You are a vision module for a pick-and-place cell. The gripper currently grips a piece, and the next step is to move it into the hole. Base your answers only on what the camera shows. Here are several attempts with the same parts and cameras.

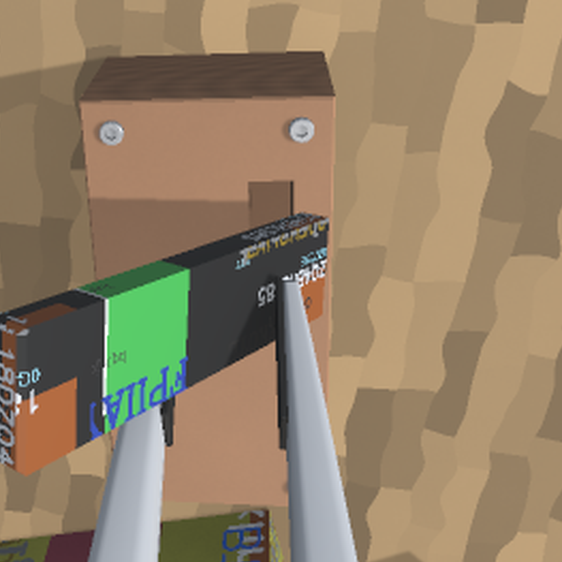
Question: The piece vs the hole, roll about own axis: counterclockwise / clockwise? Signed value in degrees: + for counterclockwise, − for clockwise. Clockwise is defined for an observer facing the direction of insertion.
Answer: -1
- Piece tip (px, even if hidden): [314, 262]
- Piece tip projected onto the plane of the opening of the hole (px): [310, 234]

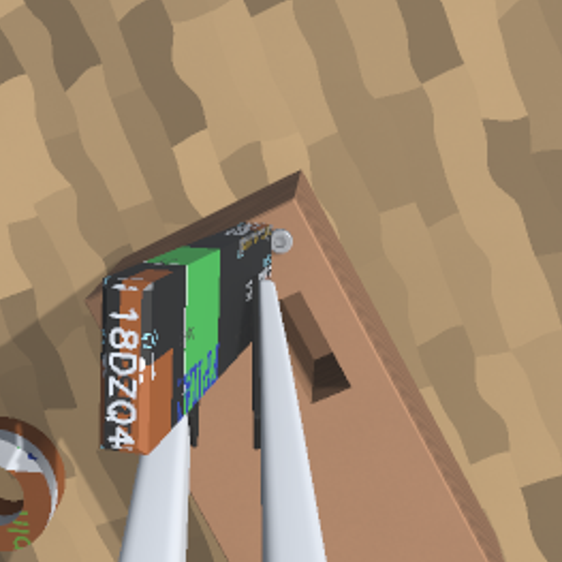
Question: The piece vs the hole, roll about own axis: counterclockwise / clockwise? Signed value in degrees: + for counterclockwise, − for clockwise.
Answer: -28
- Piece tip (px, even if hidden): [256, 271]
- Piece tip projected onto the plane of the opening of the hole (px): [259, 264]

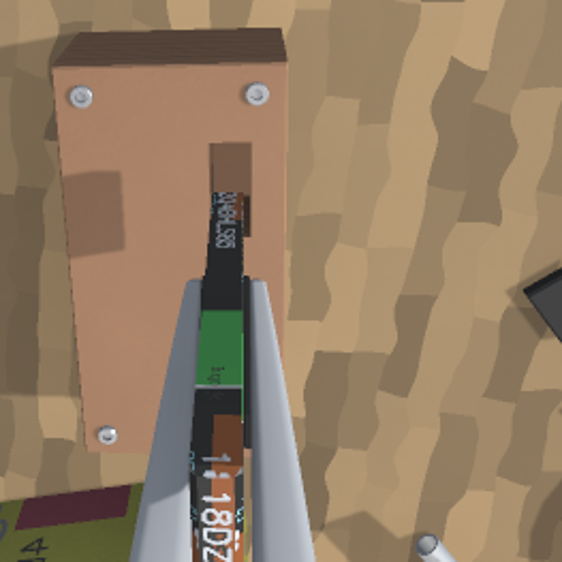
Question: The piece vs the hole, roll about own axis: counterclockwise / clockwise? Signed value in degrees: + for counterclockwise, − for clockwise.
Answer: 0
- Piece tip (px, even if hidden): [228, 235]
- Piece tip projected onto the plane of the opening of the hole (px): [230, 190]

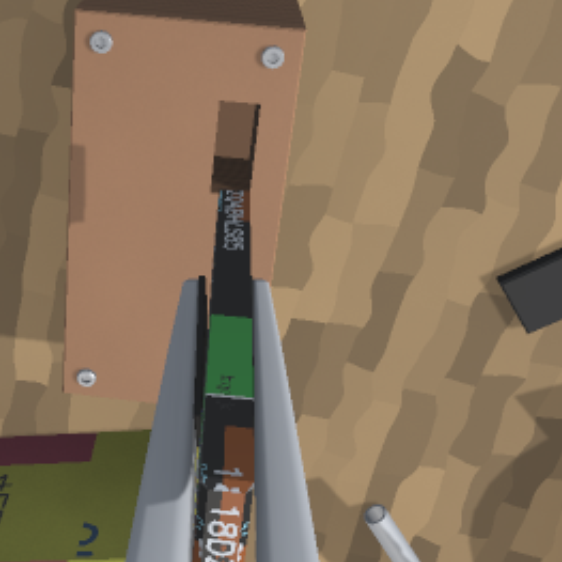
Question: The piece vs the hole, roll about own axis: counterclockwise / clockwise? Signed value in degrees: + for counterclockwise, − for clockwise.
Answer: 1
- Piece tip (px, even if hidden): [230, 233]
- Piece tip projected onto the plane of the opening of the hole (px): [232, 172]

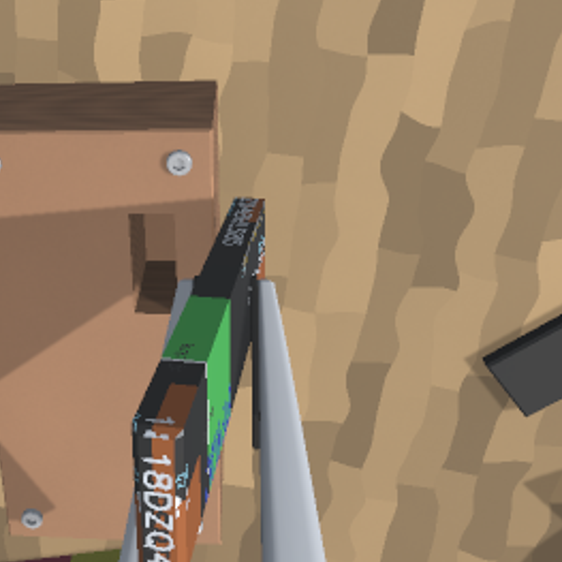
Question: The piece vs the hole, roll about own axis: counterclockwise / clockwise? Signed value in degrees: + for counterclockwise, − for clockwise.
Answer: 0
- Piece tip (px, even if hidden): [250, 243]
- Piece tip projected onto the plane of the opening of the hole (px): [250, 240]

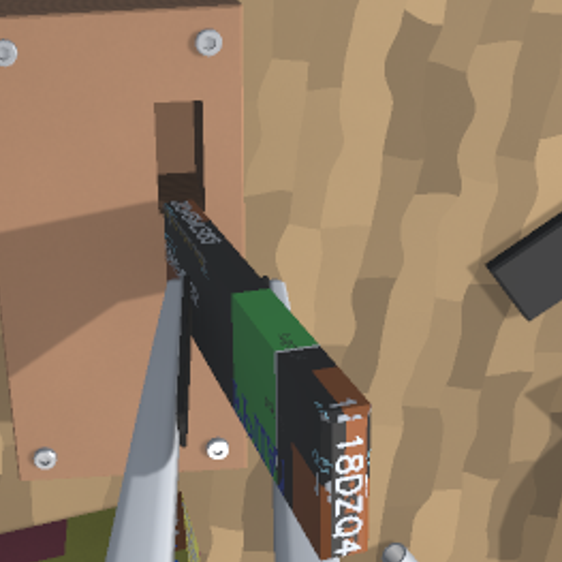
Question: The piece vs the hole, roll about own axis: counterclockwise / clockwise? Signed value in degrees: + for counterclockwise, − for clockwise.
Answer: 0
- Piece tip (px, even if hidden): [179, 246]
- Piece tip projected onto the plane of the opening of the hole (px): [178, 243]
